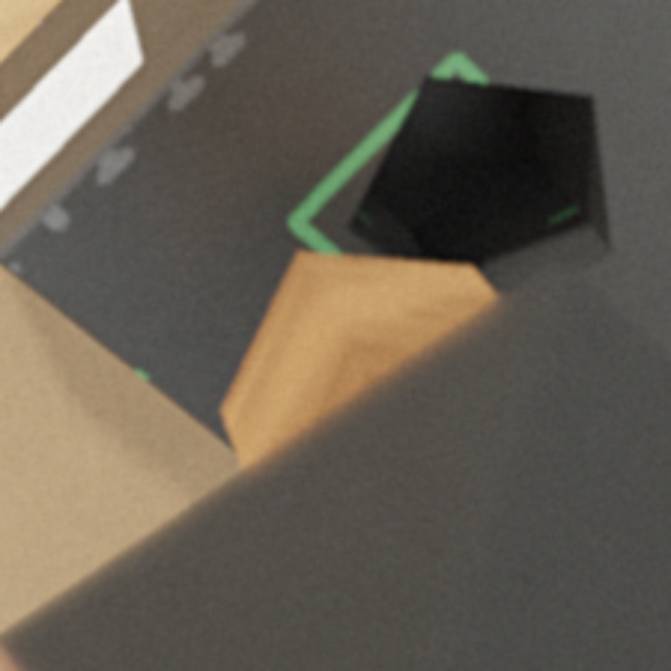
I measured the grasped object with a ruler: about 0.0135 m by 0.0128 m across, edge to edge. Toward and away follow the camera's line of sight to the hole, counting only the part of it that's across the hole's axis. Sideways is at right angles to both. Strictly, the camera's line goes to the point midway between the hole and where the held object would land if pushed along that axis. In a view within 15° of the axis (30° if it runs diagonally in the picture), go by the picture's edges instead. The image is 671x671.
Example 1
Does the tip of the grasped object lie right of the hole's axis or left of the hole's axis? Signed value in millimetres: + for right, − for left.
-9.2
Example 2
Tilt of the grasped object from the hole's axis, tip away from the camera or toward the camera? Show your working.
If it were straight, the grasped object would be seen about 25° from end-on
It's seen about 22° from end-on
Its tail end leans 25 - 22 = 3° toward the camera, so its tip points away from the camera
Final answer: away
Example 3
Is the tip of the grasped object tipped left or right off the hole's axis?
left
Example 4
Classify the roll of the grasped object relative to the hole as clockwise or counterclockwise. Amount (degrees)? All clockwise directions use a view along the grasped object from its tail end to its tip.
0°
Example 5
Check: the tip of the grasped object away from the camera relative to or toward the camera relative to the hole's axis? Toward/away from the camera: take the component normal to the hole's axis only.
away
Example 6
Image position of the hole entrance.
(489, 199)
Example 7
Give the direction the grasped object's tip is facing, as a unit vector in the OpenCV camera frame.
[-0.28, -0.29, 0.91]
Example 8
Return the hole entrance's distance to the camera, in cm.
10.3 cm
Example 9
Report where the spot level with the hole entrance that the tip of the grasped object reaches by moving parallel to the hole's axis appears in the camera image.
(345, 318)
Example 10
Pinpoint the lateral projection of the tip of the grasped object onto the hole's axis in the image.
(523, 248)
